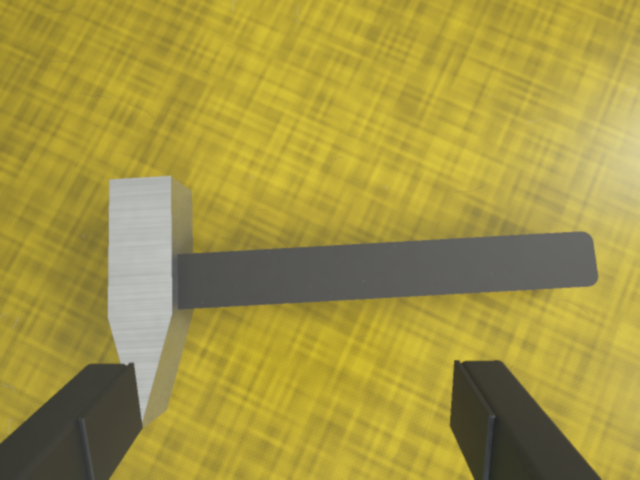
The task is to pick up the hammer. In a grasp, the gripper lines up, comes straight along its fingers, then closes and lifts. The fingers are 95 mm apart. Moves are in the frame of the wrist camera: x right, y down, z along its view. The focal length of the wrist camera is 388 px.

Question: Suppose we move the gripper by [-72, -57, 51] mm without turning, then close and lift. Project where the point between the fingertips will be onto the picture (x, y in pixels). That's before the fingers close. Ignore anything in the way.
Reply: [138, 217]

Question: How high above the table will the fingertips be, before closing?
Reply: 37 mm

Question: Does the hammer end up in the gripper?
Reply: No.

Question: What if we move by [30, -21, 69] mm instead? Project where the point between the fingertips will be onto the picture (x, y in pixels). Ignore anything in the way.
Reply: [366, 293]

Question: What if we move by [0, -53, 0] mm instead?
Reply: [295, 219]

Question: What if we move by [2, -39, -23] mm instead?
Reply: [294, 274]

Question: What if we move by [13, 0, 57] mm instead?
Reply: [330, 344]

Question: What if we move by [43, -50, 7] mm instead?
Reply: [429, 230]

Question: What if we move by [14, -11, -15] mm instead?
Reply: [342, 376]
